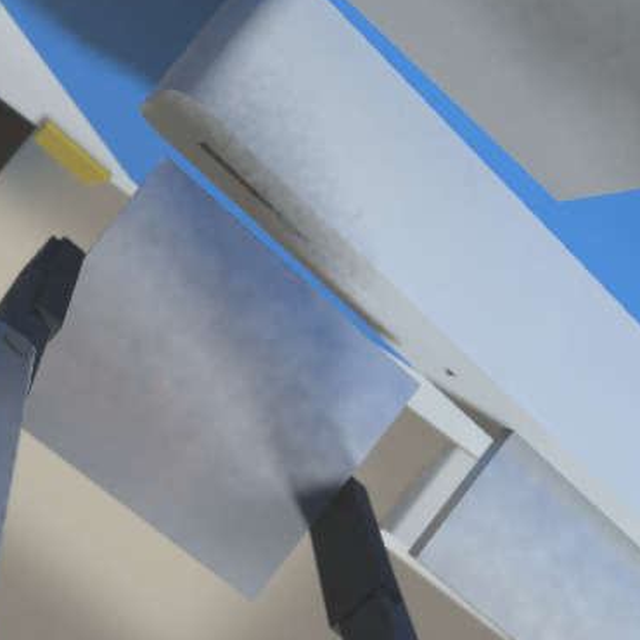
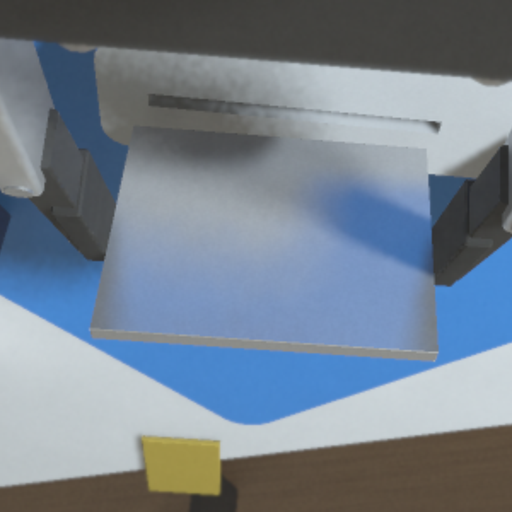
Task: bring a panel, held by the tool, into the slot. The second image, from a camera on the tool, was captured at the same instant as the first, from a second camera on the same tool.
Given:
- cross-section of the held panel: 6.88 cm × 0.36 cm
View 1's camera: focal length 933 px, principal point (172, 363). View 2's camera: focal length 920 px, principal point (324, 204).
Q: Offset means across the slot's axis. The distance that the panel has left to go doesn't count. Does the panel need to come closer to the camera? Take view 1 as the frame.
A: Yes.
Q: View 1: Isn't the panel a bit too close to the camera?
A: No
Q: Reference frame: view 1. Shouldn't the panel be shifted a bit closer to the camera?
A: Yes
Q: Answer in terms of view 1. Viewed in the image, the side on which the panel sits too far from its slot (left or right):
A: Left
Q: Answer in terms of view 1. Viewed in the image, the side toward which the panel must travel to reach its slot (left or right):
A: Right
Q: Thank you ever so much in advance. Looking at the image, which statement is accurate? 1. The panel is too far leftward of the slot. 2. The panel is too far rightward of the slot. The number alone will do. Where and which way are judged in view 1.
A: 1
